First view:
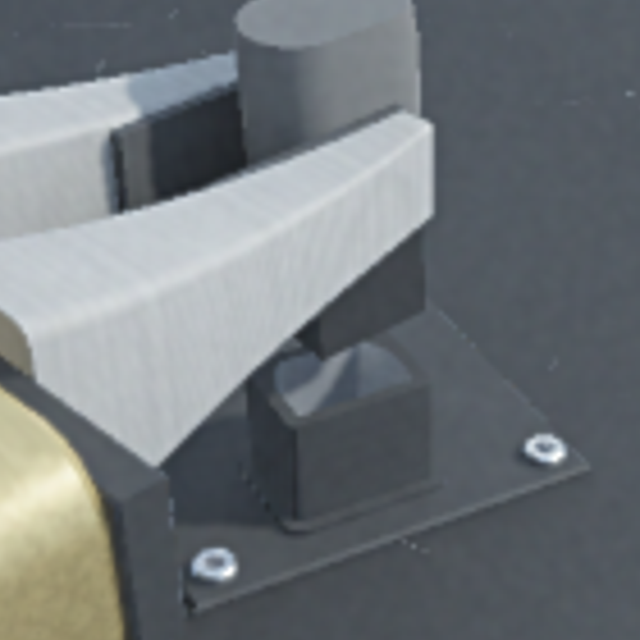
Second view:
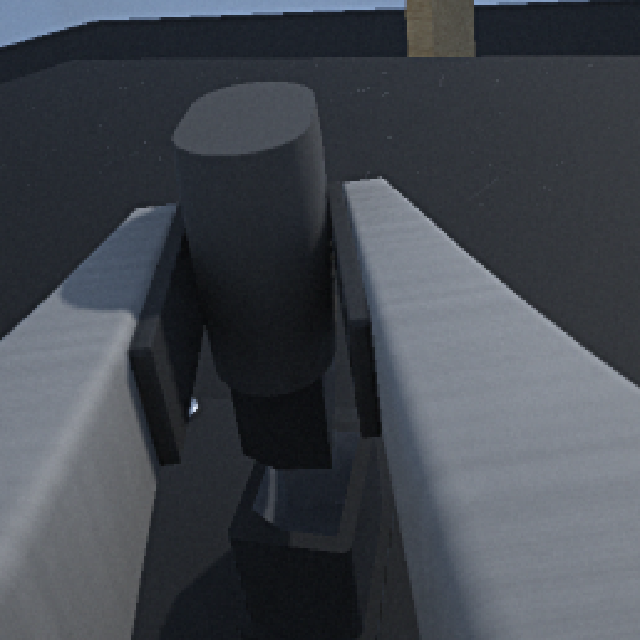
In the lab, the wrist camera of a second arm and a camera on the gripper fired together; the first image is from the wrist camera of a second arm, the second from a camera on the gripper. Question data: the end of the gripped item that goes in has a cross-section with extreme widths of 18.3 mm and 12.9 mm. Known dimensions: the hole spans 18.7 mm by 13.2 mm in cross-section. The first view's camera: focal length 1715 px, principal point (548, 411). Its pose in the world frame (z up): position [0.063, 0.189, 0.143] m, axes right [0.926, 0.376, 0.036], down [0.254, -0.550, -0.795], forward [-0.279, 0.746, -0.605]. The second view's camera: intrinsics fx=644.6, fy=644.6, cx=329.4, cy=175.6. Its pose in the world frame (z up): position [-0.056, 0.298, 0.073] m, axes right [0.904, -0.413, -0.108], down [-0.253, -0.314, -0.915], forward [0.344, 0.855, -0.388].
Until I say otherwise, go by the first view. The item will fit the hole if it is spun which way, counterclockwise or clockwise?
clockwise
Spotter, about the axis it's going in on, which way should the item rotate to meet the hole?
Clockwise
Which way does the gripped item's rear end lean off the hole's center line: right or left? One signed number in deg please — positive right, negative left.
-2
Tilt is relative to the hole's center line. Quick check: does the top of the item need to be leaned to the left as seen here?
No.
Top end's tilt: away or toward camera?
toward
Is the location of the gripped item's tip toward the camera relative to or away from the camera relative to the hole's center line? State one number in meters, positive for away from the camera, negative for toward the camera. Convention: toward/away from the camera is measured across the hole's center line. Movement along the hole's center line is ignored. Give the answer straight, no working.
0.0033
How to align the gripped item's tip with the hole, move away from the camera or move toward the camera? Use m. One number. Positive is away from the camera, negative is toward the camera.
-0.0033
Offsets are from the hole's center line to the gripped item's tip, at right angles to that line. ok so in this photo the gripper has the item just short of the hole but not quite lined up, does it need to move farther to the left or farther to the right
farther to the left
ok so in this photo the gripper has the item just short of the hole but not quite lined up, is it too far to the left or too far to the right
too far to the right
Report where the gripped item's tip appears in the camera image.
(349, 316)
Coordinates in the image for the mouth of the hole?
(337, 373)
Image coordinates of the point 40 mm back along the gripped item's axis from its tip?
(329, 73)
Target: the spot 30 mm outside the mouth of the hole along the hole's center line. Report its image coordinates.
(329, 195)
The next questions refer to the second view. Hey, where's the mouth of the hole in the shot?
(306, 476)
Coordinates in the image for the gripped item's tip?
(291, 419)
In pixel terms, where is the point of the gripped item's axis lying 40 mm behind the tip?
(257, 184)
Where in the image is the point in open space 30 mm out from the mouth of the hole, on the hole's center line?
(279, 310)
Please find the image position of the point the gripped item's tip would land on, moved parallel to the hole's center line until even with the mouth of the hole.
(298, 458)
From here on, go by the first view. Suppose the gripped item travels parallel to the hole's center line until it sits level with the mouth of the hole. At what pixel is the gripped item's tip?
(350, 360)
